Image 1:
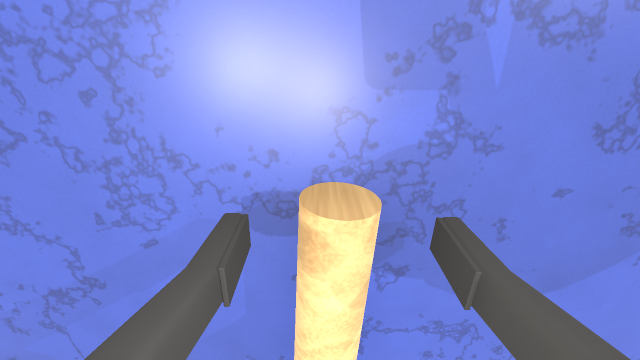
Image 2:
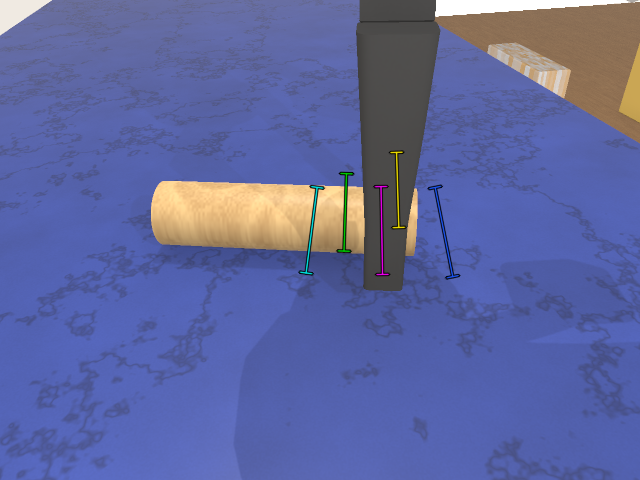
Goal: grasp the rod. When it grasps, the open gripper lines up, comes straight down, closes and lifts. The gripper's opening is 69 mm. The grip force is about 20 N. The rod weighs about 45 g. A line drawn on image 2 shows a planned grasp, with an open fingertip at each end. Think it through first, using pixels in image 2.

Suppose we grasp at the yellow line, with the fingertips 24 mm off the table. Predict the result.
Open fingertips: (398, 227) and (396, 152)
Way in: clear.
The fingers overlap it by 5 mm from their tips.
They meet a corner or a slope.
That's too steep for friction to hold.
Answer: It slips out as the fingers close.
